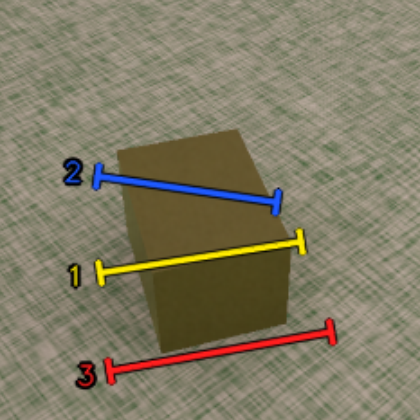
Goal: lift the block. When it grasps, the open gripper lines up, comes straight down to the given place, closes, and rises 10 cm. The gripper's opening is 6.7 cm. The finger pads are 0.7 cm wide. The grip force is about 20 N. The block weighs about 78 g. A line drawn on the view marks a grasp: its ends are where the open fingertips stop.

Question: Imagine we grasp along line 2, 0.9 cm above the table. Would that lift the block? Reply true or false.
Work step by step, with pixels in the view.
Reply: Open fingertips: (97, 176) and (276, 202)
Way in: clear.
The fingers overlap it by 2.9 cm from their tips.
They meet a corner or a slope.
That's too steep for friction to hold.
Answer: false
